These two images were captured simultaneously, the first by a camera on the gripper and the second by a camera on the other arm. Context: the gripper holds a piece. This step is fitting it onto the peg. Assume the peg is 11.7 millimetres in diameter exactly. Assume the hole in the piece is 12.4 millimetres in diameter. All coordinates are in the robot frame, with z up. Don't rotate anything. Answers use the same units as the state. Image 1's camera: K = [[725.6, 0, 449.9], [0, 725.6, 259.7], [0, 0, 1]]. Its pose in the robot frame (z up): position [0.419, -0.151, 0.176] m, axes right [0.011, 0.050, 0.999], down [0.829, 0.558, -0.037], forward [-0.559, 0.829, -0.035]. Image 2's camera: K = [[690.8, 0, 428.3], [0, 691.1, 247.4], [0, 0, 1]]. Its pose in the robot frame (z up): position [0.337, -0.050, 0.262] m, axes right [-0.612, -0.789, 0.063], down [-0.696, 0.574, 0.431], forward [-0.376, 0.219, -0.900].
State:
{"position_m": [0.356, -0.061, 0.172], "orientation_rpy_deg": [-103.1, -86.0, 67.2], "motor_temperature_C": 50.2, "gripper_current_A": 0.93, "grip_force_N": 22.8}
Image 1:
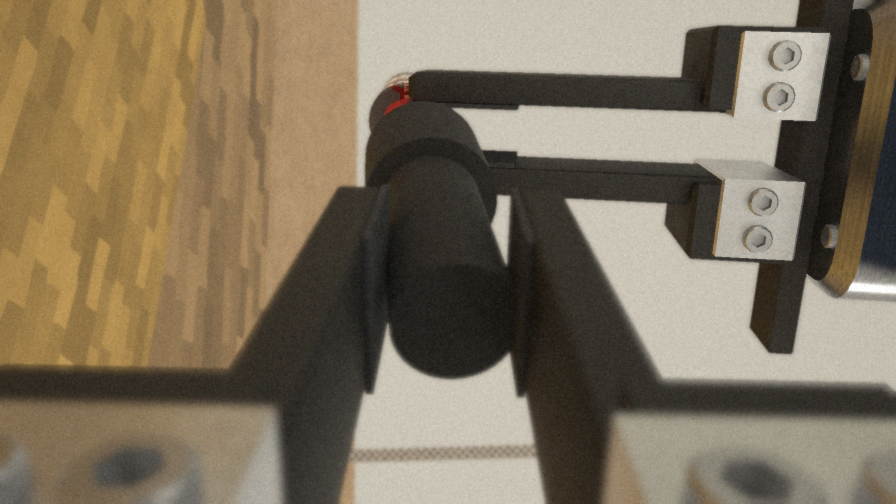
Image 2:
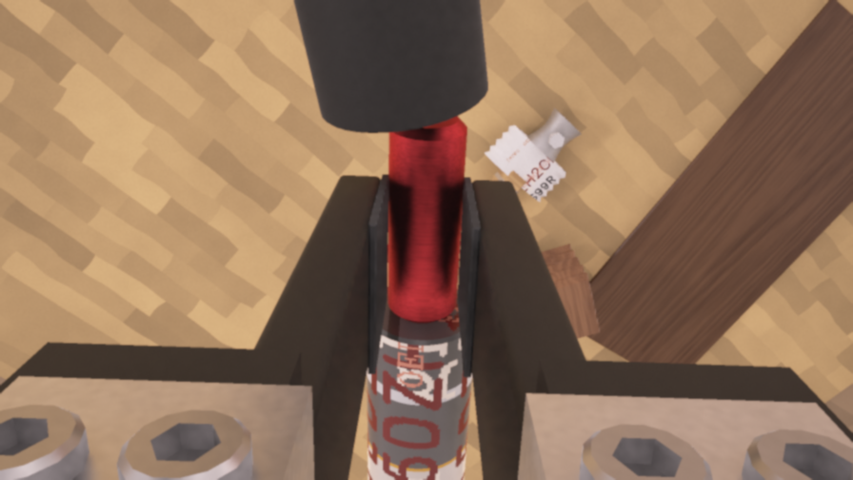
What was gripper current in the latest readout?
0.93 A
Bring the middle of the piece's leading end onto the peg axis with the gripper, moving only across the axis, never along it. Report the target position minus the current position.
[-0.002, -0.003, -0.003]
